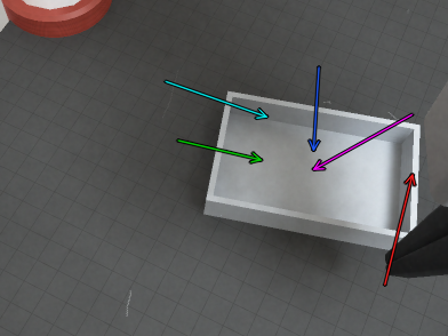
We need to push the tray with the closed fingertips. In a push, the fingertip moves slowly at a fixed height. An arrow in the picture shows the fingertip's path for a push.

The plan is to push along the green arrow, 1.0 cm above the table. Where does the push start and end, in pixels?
From (178, 140) to (260, 159)

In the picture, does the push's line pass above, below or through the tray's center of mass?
Through it

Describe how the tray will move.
It slides along with almost no turn.
